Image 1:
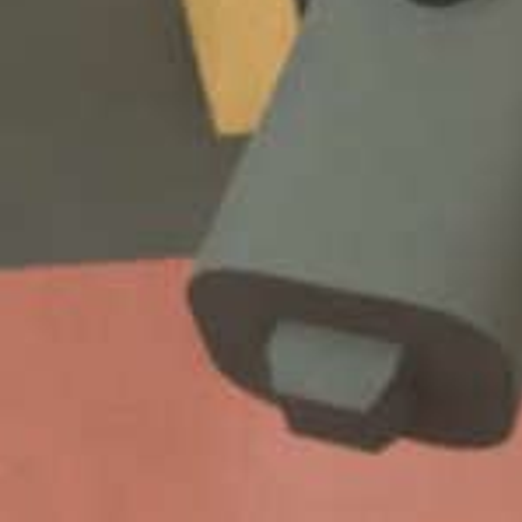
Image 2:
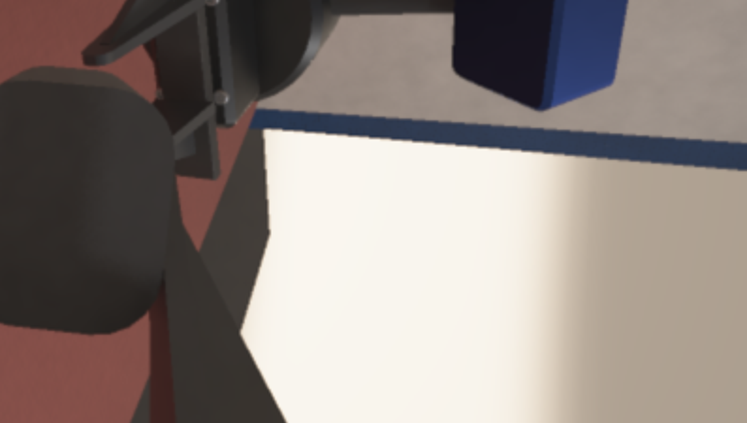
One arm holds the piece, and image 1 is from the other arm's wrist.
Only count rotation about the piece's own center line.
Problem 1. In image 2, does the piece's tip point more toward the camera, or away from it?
away
